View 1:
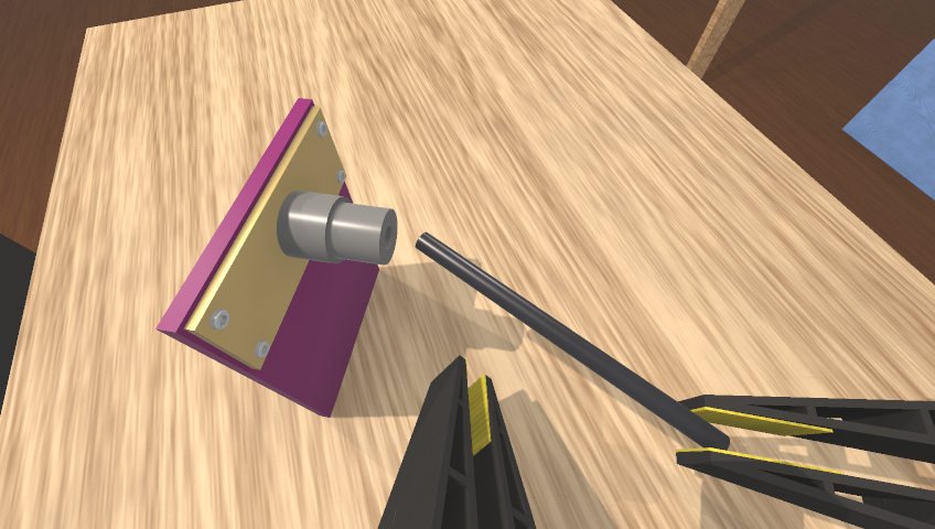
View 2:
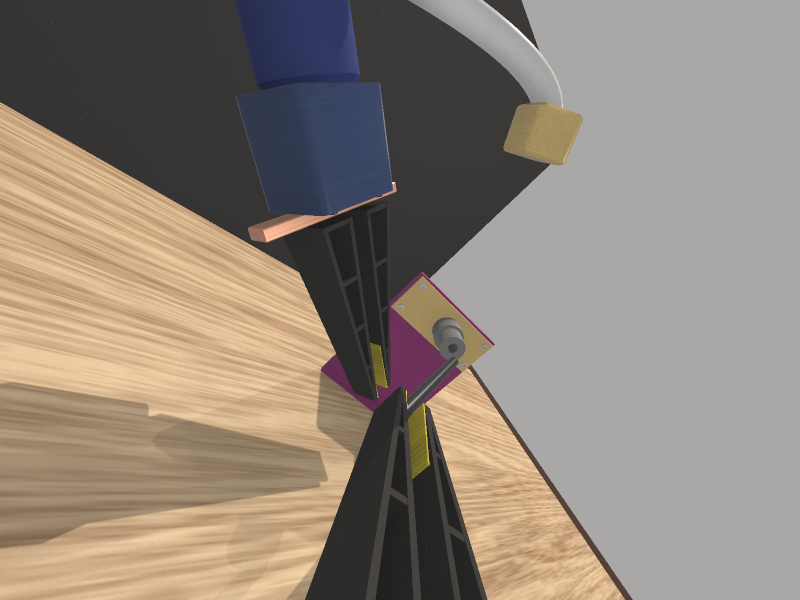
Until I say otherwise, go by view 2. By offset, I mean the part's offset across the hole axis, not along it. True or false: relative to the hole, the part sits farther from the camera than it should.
True

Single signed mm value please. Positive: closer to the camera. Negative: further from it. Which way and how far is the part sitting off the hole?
-4.4

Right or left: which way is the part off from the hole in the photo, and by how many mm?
Left, 2.1 mm

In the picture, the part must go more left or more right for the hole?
More right

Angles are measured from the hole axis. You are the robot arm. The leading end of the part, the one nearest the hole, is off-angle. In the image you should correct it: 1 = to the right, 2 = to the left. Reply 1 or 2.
2

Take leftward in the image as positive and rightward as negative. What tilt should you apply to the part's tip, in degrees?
15°

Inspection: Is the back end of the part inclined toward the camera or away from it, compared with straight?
The back end is inclined 22° toward the camera.

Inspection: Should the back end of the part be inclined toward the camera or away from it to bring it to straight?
The back end should be inclined 22° away from the camera.
